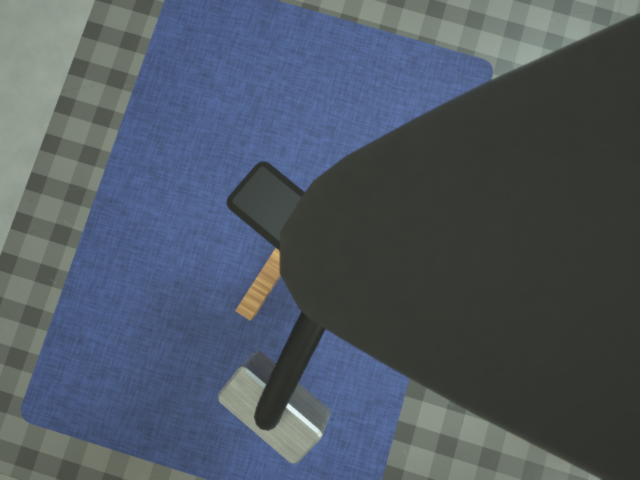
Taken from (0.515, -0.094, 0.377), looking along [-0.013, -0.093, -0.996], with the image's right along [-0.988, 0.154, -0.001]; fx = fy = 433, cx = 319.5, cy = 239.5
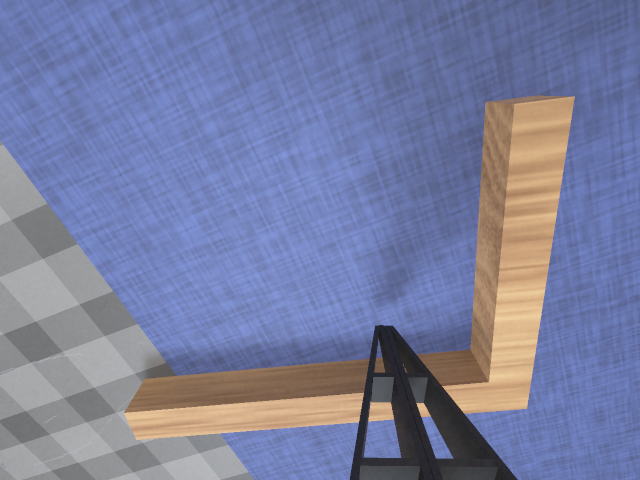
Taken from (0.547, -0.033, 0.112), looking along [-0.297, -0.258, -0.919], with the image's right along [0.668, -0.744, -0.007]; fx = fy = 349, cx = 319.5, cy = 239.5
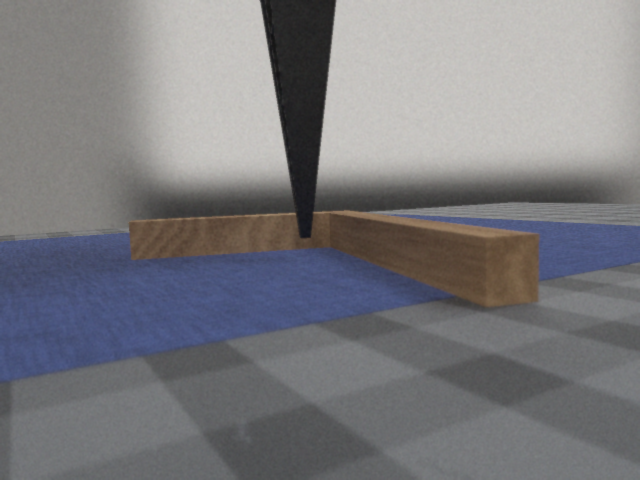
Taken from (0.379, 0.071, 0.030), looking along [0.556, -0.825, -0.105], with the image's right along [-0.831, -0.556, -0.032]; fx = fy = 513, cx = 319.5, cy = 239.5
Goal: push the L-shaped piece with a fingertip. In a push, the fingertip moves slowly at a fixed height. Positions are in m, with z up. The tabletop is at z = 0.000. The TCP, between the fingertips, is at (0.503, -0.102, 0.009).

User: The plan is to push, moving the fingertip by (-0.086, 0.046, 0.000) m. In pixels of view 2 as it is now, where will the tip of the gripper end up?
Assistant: (147, 396)

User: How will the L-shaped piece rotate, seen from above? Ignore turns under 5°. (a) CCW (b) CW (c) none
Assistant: c

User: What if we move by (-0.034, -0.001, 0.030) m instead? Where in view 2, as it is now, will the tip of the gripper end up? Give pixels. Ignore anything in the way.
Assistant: (322, 456)

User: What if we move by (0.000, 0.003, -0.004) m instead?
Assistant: (375, 318)

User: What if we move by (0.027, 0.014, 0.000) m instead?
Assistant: (414, 255)

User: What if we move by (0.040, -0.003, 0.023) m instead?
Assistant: (513, 300)
